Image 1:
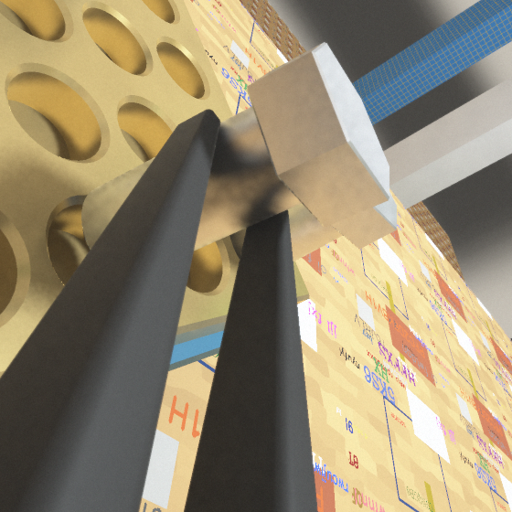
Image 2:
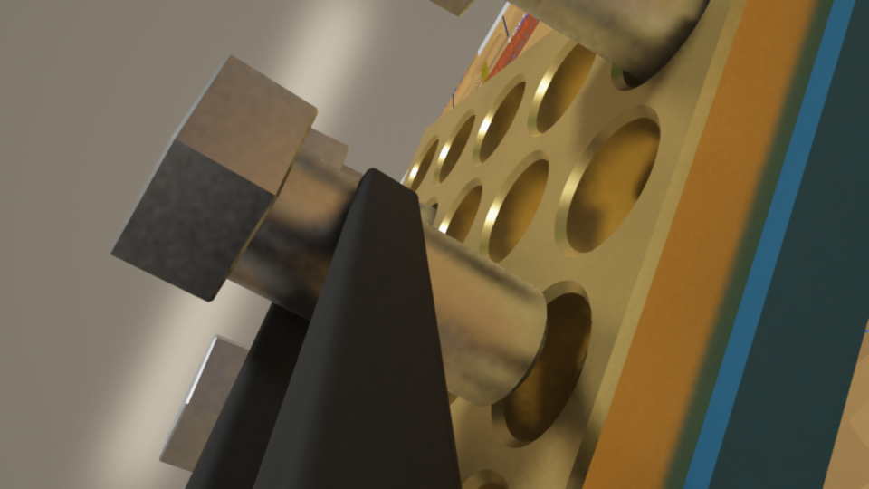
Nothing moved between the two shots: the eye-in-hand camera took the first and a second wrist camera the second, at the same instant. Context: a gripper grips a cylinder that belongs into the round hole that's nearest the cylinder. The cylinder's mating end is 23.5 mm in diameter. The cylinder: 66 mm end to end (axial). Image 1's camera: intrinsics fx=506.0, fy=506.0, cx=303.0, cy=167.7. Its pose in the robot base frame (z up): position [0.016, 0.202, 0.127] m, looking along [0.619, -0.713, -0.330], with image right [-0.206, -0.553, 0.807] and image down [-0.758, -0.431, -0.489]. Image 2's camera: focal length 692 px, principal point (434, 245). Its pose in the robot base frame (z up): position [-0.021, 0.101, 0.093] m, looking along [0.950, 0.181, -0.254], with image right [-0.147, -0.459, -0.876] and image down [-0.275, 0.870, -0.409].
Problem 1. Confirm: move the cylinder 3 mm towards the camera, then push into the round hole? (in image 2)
Not yet. Swing the cylinder's back end 5 deg down in the image and 4 deg away from the camera, pivoting on its tip. Then make that move, and slide it straight in.
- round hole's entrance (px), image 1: (104, 251)
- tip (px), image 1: (114, 233)
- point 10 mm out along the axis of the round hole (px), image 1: (133, 233)
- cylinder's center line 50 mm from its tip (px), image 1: (290, 148)
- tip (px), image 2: (512, 349)
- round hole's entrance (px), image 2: (537, 361)
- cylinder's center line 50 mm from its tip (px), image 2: (262, 211)
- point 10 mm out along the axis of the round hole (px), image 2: (488, 340)
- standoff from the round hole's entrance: 4 mm
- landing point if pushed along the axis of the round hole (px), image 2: (531, 357)
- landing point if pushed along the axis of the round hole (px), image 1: (102, 240)

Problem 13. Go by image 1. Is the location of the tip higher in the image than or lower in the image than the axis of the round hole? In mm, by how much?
higher, 2 mm

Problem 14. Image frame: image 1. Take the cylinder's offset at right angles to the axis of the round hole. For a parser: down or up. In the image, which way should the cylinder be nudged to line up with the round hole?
down
